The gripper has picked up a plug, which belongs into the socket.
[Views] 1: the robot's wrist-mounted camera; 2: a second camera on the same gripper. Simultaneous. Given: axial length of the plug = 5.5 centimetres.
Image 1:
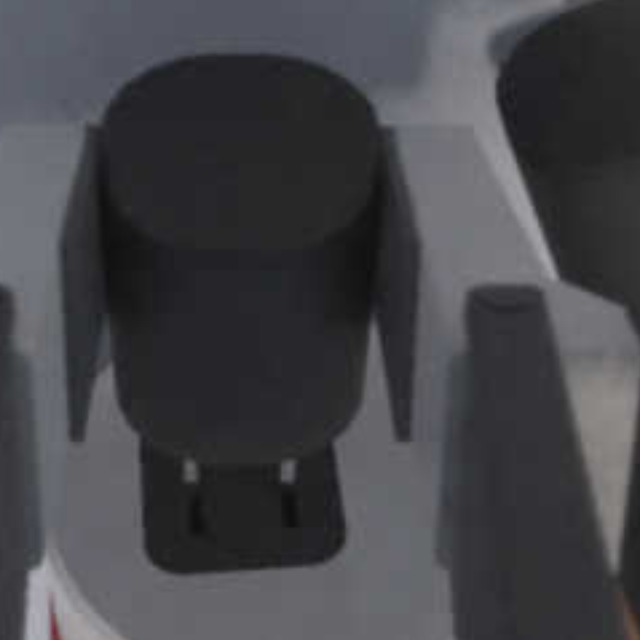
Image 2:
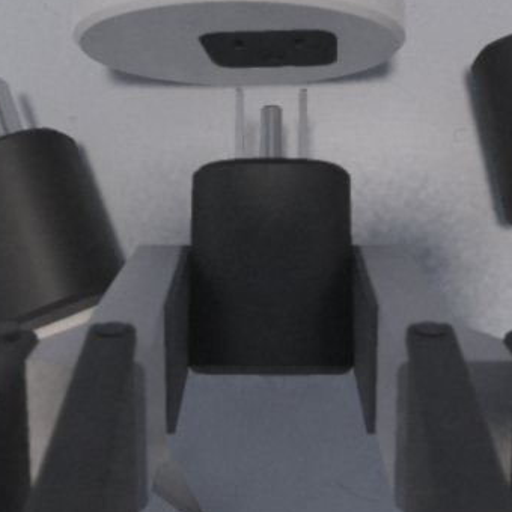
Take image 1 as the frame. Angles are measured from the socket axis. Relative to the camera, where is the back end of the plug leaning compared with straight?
Toward the camera

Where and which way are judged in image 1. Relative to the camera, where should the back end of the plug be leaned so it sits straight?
Away from the camera

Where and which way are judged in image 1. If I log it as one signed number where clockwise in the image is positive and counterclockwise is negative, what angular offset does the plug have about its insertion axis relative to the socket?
5°
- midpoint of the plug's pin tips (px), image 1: (239, 431)
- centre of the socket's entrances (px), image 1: (240, 479)
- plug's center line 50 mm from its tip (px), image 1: (240, 174)
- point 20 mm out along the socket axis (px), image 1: (239, 386)
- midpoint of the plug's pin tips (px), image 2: (271, 99)
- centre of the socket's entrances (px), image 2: (271, 50)
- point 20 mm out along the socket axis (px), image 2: (271, 145)
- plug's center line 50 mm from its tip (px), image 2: (270, 348)
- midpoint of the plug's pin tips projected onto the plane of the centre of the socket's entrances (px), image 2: (271, 50)
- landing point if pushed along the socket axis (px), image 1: (239, 478)

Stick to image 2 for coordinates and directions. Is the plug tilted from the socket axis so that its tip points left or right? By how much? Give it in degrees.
0°

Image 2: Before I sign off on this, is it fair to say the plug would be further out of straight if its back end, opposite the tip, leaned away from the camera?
No

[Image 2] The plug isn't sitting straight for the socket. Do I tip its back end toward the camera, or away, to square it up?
Away
